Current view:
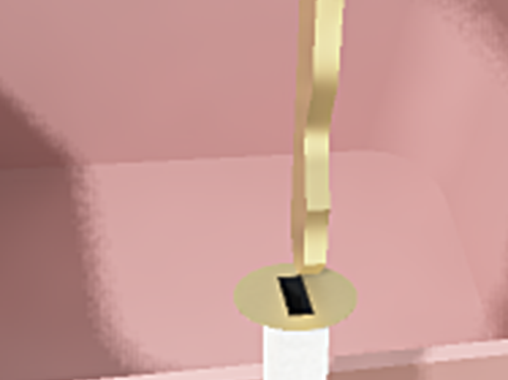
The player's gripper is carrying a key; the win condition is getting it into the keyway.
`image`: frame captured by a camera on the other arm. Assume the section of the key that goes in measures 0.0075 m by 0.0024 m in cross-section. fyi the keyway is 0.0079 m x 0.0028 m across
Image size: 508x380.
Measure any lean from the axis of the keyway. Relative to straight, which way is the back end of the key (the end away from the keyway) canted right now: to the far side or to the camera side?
Camera side
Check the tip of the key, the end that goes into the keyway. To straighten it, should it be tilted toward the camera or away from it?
Toward the camera
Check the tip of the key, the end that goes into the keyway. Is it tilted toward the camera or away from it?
Away from it
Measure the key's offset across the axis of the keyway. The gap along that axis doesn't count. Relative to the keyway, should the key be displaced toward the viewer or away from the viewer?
Toward the viewer
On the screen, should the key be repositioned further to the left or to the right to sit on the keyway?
It should be repositioned further to the left.
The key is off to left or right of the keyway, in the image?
Right
